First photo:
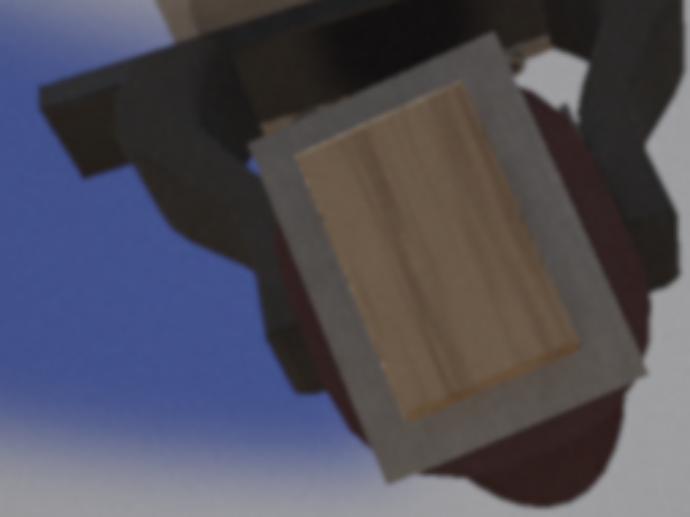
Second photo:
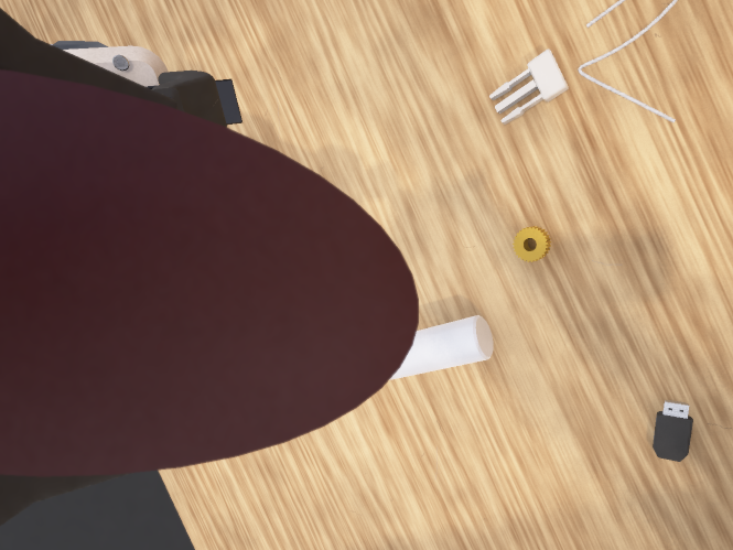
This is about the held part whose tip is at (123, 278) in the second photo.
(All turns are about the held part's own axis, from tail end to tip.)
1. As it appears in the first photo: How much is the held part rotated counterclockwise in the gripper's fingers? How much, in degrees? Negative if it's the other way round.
6

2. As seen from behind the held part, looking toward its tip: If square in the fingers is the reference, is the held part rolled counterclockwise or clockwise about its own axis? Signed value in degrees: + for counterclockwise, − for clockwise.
-6

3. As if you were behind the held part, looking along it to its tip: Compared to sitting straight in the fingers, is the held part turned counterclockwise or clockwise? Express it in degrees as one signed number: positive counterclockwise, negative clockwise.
-6
